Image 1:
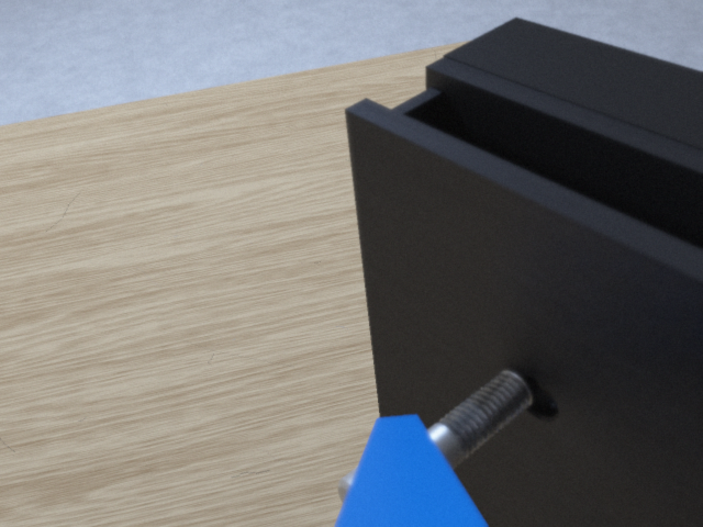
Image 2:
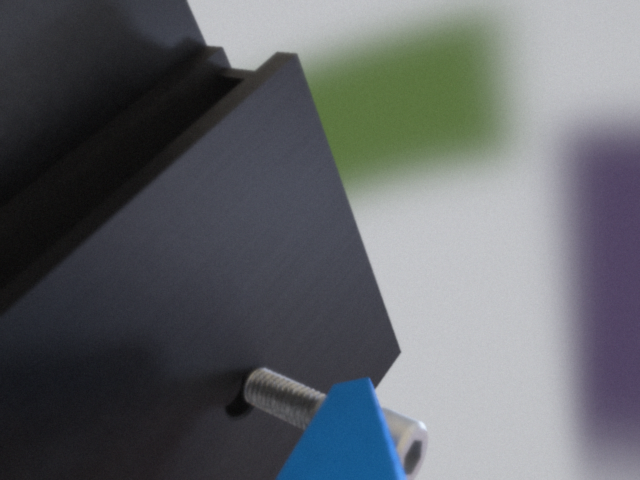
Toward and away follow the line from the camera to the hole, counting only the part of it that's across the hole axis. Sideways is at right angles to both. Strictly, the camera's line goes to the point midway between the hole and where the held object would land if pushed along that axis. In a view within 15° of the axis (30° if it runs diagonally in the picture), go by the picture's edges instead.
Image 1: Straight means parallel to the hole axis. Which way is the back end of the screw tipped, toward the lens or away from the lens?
Away from the lens
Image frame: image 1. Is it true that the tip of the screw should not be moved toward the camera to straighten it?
Yes
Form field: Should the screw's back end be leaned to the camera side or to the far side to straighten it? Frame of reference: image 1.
The back end should be leaned 2° to the camera side.
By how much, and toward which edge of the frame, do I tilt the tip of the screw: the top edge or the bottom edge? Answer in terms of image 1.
3° toward the top edge
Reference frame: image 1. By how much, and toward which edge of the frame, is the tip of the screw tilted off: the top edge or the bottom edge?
3° toward the bottom edge
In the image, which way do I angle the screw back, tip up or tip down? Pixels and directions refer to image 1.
Tip up
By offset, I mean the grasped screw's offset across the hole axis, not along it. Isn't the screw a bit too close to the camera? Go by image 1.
No
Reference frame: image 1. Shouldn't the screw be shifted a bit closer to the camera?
Yes
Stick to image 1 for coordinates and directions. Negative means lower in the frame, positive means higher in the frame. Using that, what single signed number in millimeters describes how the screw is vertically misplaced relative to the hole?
+3.6 mm
